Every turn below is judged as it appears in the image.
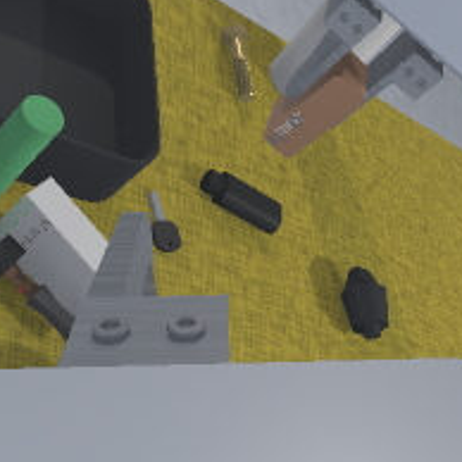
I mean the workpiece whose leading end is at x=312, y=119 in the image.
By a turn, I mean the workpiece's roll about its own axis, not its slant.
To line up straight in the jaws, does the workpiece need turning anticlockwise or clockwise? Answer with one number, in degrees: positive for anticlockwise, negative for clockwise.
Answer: +4
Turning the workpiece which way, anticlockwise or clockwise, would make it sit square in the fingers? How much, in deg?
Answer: 4° anticlockwise
